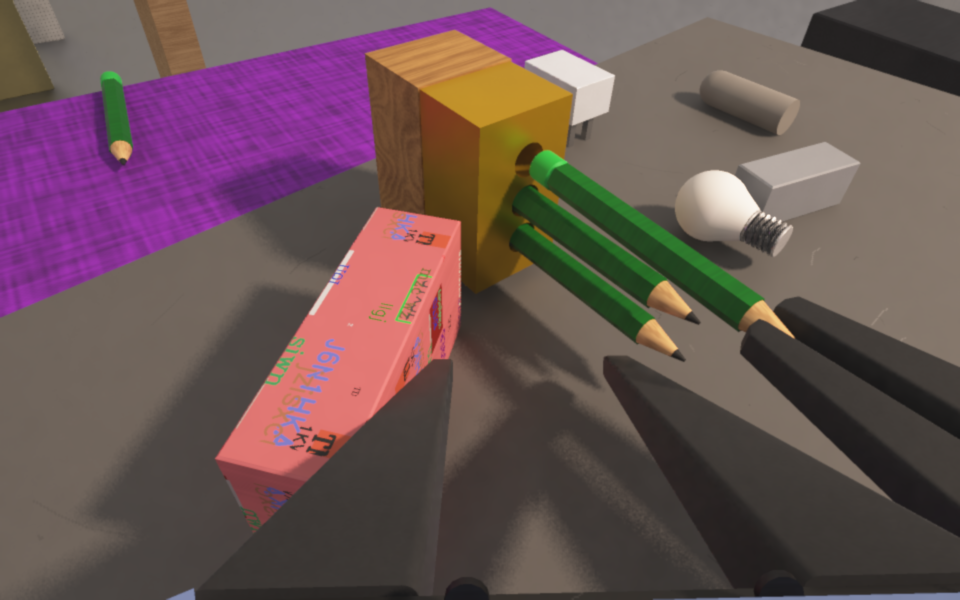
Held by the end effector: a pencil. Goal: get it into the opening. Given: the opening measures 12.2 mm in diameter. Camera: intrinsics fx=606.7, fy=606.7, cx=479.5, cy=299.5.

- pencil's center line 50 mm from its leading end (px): (653, 245)
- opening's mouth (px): (529, 160)
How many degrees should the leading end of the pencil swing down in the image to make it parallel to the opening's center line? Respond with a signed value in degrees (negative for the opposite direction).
2
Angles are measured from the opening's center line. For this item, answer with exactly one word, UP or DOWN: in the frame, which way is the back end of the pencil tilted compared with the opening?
DOWN
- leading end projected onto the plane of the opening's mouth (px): (534, 159)
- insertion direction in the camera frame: [-0.62, -0.56, 0.55]
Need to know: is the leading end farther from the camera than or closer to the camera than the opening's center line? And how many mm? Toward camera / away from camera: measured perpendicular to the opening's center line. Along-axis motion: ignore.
farther, 2 mm
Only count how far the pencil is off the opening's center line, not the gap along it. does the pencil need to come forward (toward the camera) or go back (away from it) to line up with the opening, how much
forward, 2 mm
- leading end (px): (540, 163)
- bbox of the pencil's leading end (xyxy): [530, 151, 550, 175]
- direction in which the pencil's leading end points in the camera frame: [-0.56, -0.58, 0.59]
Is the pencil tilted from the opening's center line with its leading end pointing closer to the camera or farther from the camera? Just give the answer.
farther
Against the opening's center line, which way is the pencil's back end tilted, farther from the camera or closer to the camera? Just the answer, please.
closer
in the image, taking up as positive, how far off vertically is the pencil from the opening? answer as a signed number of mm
+1 mm
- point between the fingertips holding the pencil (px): (763, 320)
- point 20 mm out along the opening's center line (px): (572, 188)
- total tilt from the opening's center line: 4°
